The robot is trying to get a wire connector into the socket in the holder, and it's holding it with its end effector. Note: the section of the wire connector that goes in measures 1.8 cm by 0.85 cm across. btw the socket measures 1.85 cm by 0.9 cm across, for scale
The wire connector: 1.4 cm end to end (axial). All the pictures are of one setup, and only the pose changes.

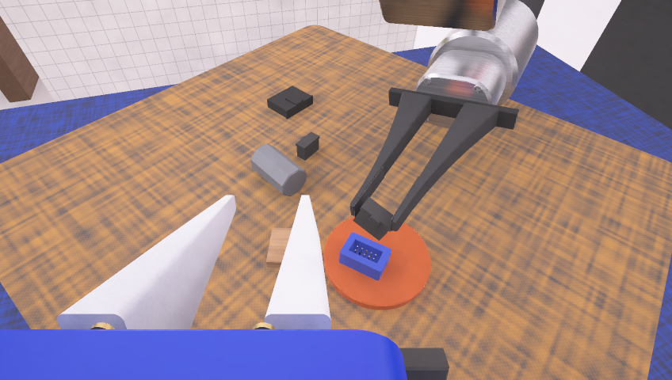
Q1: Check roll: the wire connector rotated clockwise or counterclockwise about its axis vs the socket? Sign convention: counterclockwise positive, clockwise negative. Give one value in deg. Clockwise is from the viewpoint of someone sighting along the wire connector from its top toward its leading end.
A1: -4

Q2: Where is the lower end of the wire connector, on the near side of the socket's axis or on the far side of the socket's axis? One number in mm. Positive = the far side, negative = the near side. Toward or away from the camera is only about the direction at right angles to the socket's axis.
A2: +1.8

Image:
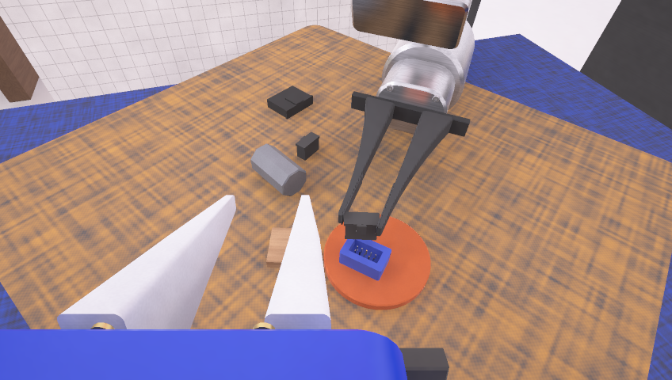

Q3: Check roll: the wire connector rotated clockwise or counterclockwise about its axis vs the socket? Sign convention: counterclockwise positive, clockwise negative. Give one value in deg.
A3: +25

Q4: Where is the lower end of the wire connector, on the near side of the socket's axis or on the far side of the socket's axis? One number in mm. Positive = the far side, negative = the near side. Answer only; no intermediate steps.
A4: +3.9

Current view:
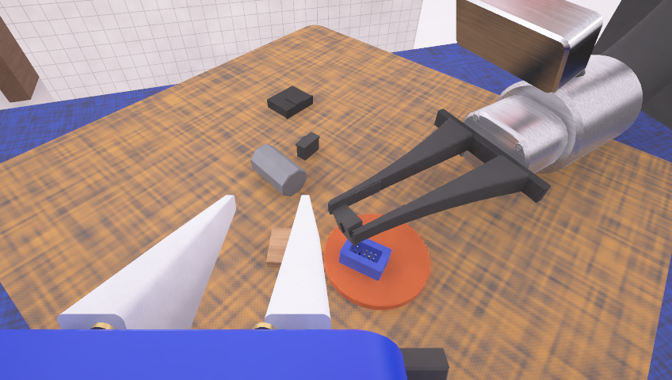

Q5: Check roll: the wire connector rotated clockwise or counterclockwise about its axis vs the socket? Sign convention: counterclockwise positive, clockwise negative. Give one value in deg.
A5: -34

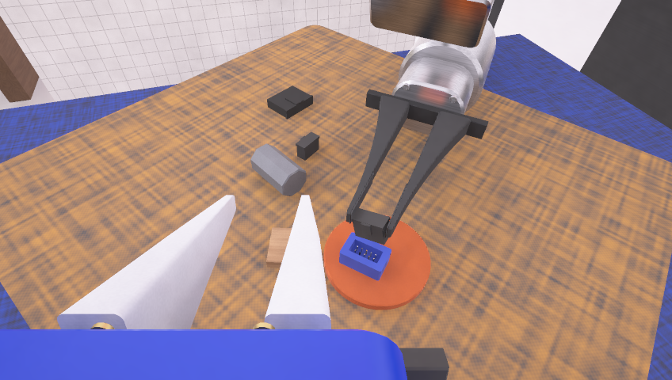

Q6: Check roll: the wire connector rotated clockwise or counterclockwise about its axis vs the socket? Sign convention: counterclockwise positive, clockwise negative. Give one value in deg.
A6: -3

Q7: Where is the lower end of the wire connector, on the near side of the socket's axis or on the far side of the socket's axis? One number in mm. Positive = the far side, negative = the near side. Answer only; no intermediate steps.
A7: +1.3
